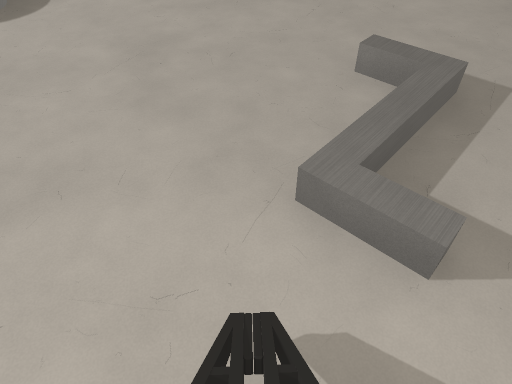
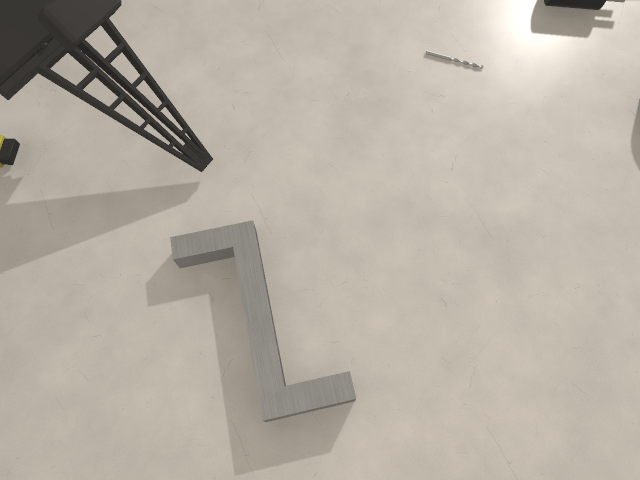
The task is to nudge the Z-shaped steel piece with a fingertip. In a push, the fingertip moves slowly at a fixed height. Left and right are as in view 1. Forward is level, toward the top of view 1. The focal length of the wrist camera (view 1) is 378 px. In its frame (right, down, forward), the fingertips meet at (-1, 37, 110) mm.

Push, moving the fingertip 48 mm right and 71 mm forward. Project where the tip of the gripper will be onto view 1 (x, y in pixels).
(366, 161)

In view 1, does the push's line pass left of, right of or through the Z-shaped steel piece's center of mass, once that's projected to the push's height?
Through it

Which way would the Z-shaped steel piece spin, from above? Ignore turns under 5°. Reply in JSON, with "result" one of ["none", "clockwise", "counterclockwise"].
{"result": "none"}
